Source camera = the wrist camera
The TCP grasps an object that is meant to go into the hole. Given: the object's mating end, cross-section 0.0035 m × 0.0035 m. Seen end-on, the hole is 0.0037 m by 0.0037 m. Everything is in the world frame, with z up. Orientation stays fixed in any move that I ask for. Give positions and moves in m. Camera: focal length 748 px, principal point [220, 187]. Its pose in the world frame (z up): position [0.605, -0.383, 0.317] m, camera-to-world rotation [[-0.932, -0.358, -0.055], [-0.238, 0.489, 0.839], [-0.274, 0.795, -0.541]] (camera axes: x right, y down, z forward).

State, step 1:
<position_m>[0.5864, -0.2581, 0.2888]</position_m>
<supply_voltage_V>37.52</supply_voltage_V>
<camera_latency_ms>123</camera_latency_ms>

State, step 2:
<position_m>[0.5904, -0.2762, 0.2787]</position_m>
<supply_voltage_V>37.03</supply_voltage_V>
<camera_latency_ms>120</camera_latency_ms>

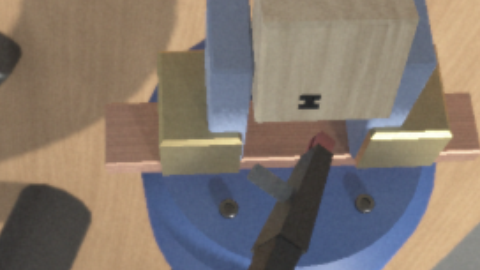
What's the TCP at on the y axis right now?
-0.2762
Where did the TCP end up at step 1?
[0.5864, -0.2581, 0.2888]
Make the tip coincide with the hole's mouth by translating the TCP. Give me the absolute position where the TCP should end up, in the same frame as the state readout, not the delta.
[0.5949, -0.2768, 0.2723]
